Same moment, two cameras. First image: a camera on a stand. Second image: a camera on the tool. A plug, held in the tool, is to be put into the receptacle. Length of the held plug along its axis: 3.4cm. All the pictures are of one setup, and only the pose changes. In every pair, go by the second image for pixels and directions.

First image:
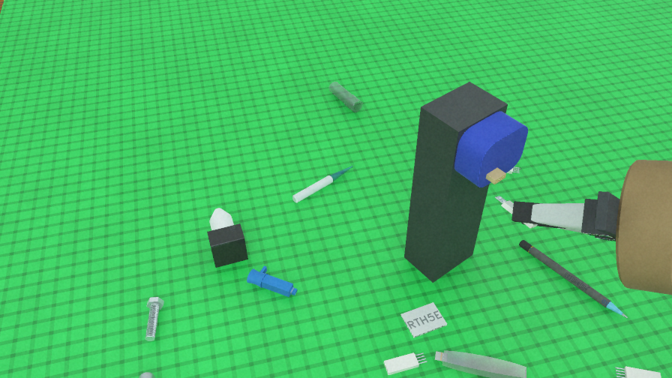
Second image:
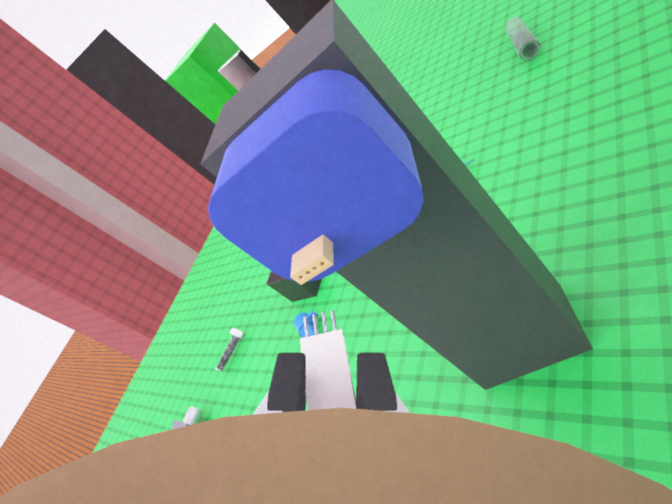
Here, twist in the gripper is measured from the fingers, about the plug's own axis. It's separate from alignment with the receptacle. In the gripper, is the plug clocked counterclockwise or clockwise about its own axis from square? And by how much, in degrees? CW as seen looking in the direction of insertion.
counterclockwise, 11 deg
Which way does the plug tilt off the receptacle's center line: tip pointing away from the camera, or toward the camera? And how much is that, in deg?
toward, 3 deg
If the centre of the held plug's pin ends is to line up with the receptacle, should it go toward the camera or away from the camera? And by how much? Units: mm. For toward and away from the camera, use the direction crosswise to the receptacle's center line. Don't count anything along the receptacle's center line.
toward, 12 mm
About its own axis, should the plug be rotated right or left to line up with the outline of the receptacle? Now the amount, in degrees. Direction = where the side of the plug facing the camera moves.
left, 31 deg
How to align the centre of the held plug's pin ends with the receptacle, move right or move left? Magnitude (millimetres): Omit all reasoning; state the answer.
left, 2 mm
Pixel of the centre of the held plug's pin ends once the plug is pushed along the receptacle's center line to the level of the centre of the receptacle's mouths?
(318, 300)

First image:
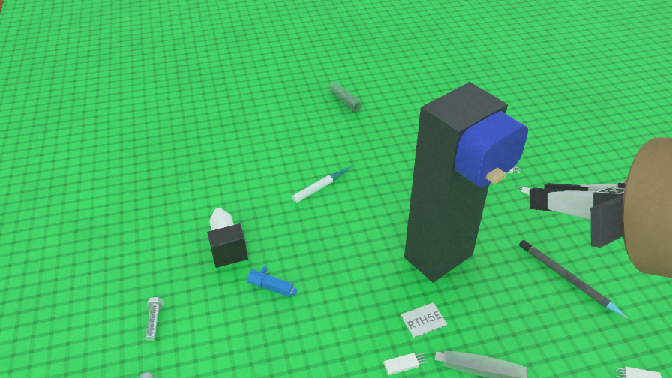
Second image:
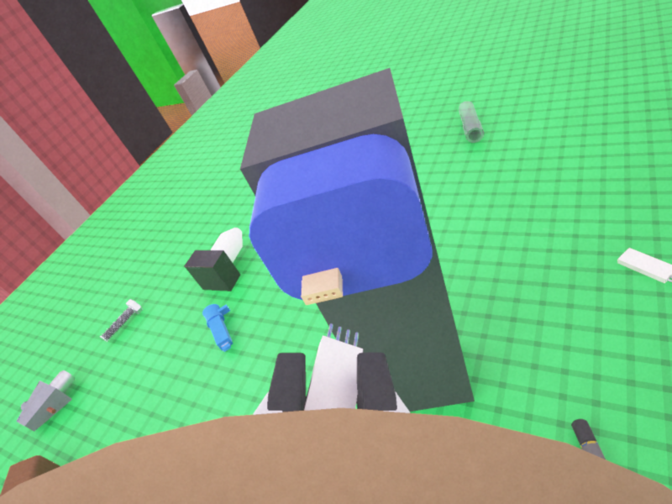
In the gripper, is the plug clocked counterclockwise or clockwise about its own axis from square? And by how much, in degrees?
clockwise, 17 deg
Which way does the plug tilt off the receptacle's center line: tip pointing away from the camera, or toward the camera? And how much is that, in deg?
away, 15 deg
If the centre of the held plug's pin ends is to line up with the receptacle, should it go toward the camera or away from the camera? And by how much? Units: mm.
0 mm
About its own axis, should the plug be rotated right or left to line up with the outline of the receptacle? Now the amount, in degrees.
left, 35 deg
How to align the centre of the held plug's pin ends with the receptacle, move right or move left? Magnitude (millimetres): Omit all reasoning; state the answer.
left, 6 mm
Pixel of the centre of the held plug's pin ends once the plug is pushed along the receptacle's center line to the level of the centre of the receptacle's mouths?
(343, 297)

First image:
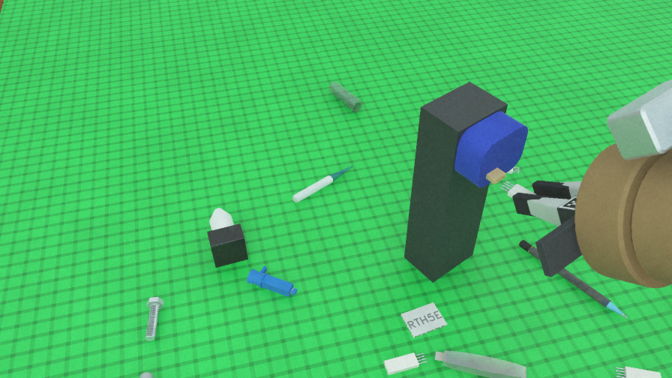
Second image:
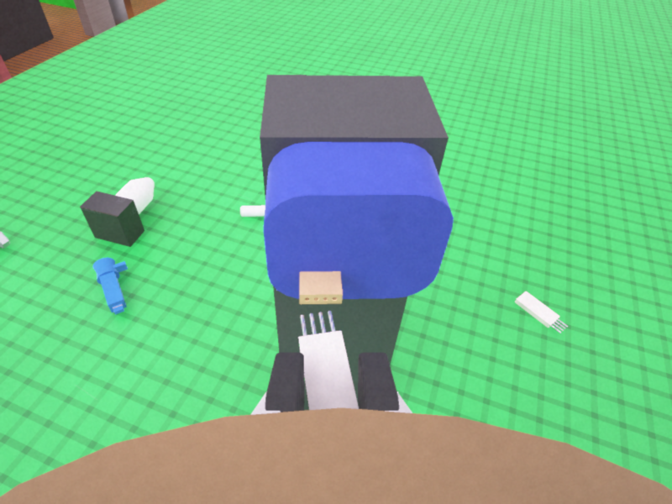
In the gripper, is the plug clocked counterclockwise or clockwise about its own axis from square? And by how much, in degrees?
0 deg
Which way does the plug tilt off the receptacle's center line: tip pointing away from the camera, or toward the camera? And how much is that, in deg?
toward, 1 deg
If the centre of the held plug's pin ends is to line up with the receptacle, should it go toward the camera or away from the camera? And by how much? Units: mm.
toward, 1 mm
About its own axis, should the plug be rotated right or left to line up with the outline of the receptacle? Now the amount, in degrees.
right, 2 deg
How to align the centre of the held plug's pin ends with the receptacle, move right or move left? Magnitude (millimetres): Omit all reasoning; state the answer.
right, 2 mm
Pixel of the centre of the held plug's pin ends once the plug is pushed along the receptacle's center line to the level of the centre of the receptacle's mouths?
(315, 302)

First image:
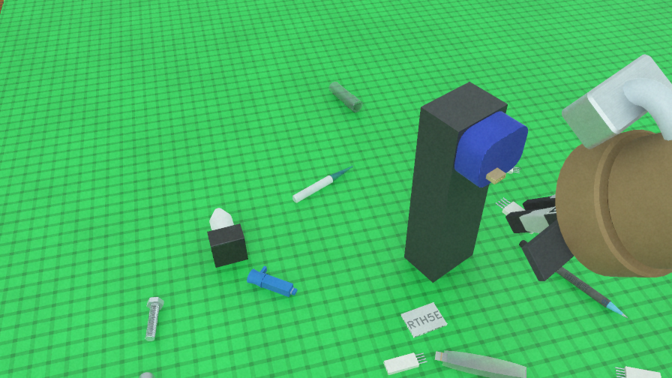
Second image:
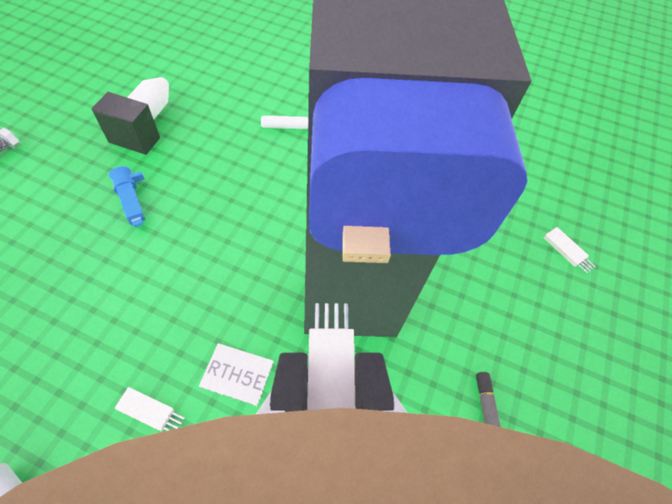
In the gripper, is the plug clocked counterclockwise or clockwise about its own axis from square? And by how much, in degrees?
0 deg
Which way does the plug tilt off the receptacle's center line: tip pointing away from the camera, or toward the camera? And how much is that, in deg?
toward, 3 deg
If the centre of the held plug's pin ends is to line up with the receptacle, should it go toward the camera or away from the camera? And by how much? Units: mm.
toward, 9 mm
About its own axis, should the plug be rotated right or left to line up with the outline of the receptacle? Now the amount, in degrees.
right, 3 deg
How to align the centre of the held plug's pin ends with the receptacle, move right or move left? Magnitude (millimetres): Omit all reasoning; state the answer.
right, 9 mm
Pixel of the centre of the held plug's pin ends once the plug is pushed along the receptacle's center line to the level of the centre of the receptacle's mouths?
(331, 275)

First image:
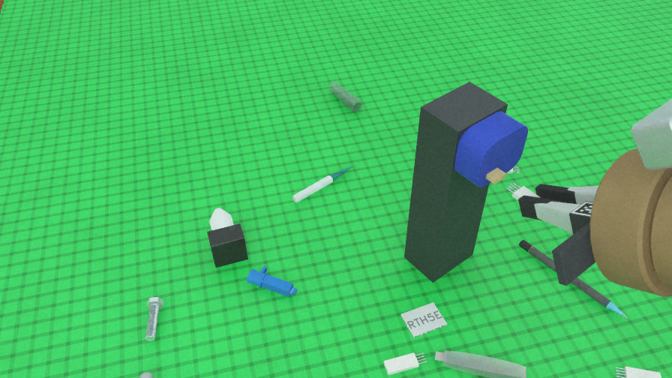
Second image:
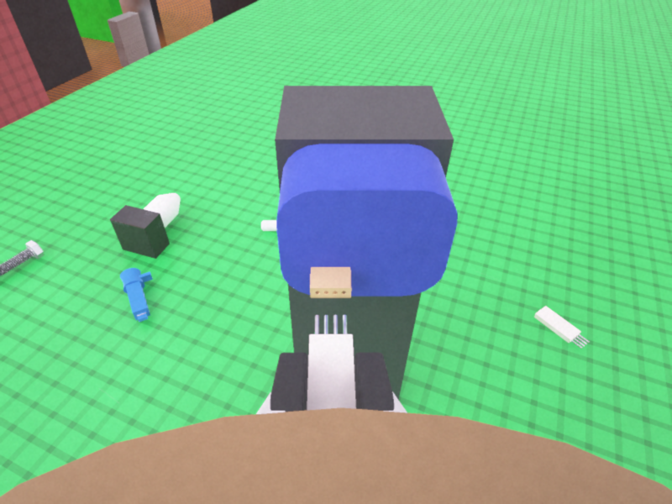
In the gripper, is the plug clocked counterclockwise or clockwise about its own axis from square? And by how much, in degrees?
0 deg
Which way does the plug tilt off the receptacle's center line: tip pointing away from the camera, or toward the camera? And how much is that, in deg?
0 deg
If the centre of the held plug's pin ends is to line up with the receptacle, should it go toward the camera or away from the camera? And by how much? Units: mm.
0 mm
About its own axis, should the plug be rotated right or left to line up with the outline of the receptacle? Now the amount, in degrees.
0 deg
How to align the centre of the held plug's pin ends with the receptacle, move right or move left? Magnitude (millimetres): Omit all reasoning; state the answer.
0 mm
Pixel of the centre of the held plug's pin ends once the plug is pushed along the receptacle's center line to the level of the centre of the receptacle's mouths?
(330, 292)

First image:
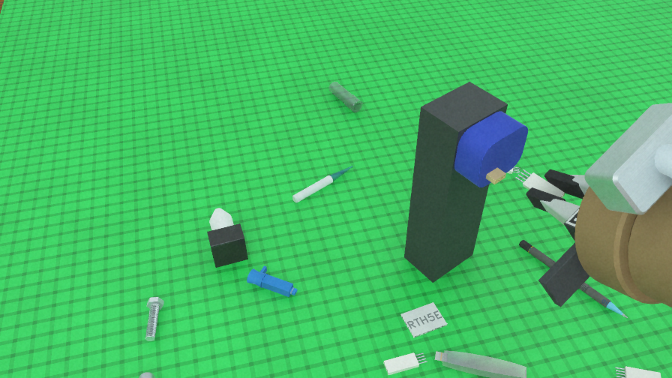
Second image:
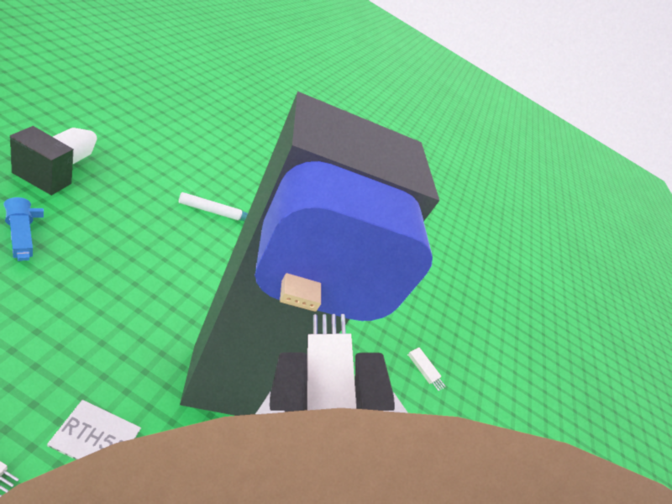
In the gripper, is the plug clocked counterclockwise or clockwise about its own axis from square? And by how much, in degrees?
0 deg
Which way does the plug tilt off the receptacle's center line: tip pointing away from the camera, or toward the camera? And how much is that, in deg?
0 deg
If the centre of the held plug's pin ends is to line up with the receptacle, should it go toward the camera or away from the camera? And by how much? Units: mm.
away, 8 mm
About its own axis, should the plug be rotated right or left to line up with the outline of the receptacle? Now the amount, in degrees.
right, 24 deg
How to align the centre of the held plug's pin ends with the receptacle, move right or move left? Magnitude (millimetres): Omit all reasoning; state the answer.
left, 8 mm
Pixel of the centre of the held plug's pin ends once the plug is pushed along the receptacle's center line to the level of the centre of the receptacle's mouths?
(328, 286)
